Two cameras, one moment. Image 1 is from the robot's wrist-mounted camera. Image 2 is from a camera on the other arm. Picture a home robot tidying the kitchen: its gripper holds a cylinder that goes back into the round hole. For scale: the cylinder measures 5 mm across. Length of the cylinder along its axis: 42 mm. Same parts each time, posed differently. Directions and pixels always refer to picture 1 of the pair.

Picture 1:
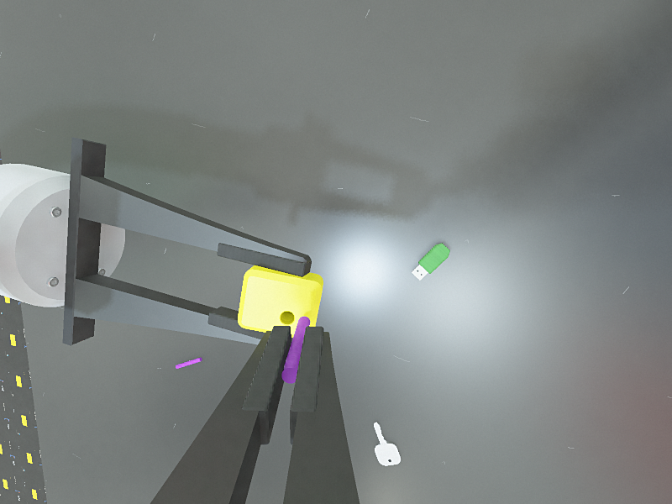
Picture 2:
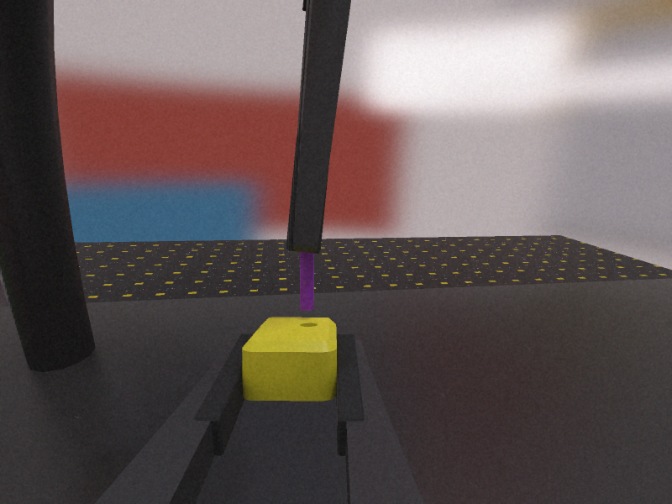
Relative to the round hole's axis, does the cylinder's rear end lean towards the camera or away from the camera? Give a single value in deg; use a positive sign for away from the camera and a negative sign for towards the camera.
0
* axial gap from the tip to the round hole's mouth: 3.5 mm

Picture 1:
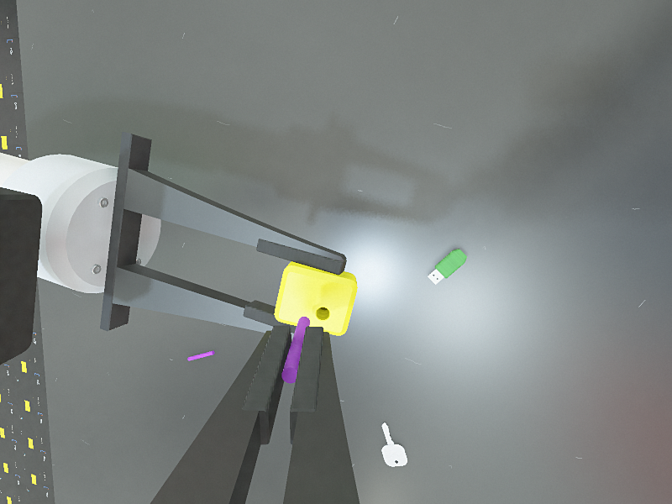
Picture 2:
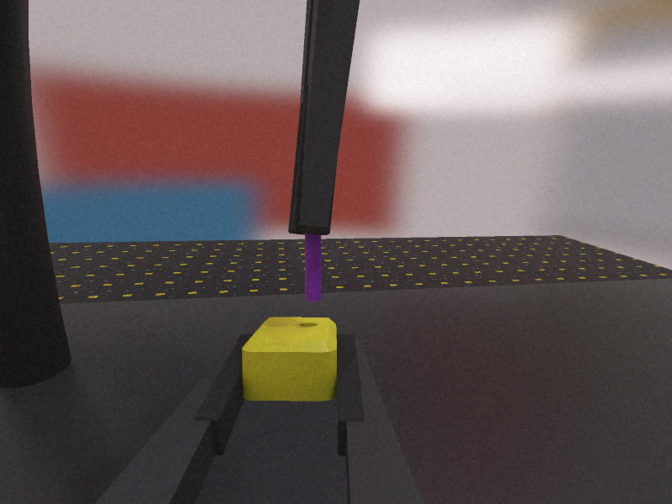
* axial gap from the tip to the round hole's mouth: 9.4 mm

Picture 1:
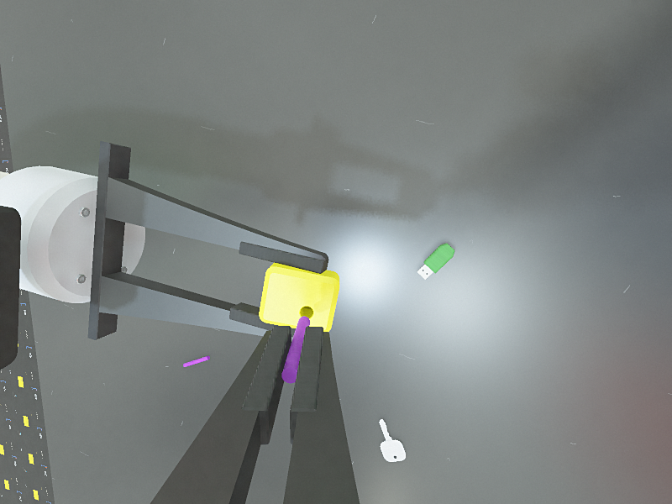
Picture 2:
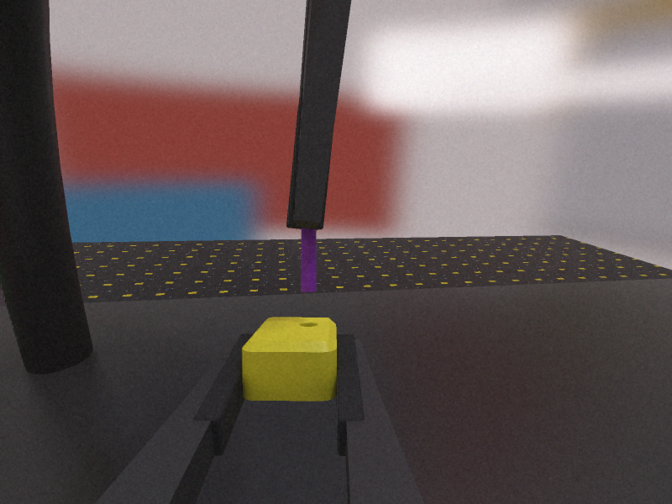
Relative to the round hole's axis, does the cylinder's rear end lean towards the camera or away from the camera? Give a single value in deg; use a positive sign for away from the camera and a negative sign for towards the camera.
0
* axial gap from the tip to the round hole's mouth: 11.2 mm

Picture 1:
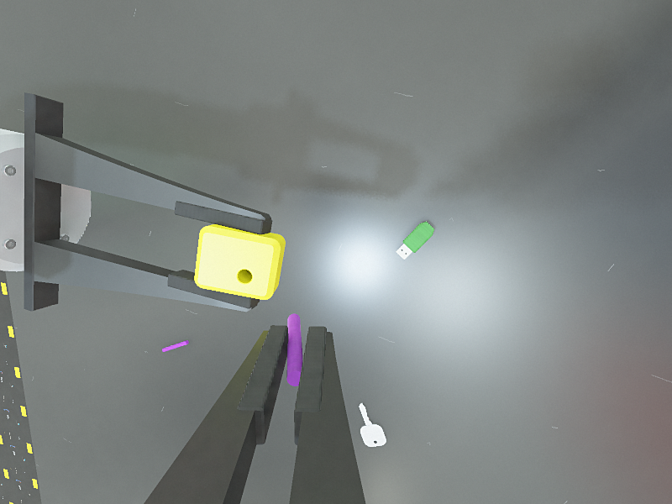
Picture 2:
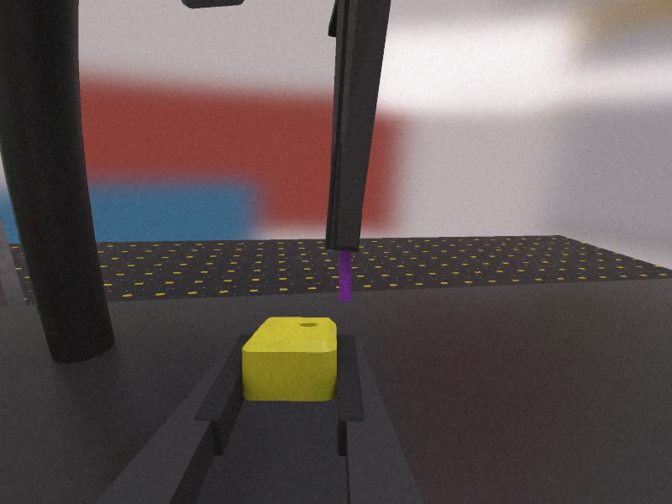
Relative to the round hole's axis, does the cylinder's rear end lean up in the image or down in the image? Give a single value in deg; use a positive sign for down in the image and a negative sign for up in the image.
2
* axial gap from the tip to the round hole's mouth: 3.5 mm

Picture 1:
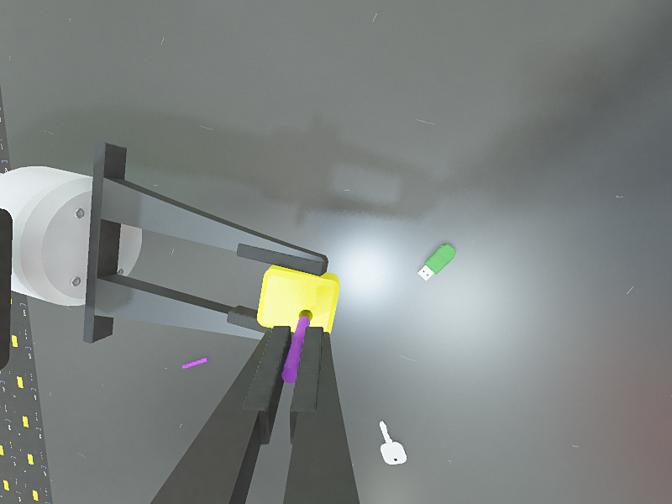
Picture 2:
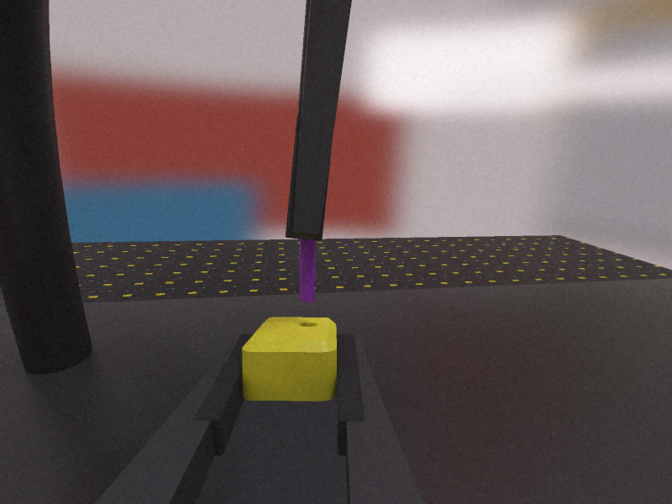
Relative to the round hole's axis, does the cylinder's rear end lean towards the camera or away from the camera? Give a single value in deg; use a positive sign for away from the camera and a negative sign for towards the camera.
0
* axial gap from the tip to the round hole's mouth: 7.8 mm

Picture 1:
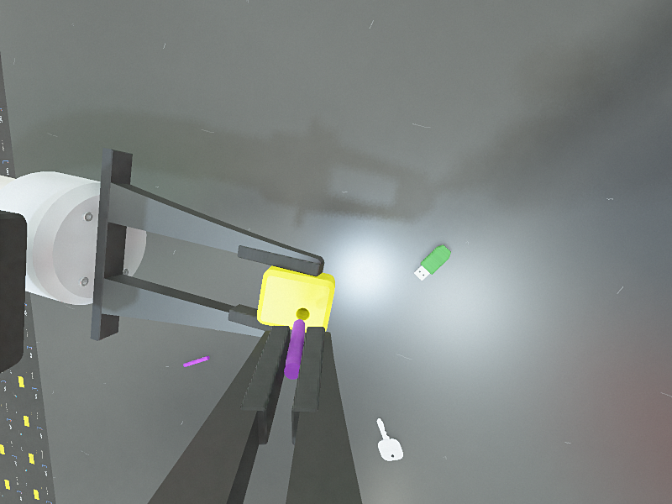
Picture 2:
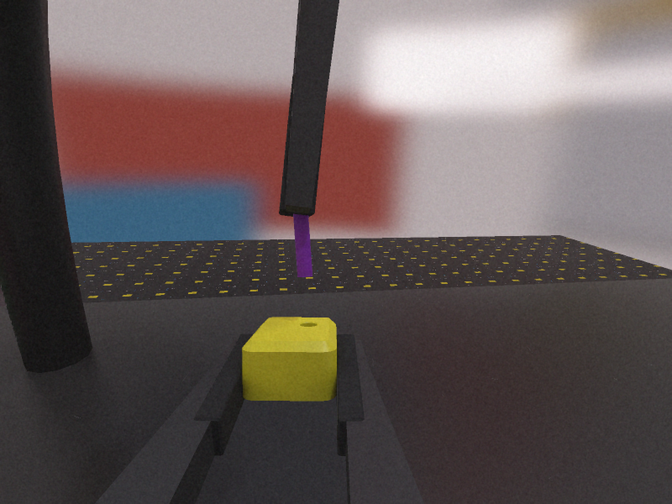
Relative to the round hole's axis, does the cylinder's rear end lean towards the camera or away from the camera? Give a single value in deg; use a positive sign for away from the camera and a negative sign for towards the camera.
-4
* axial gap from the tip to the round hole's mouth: 15.9 mm
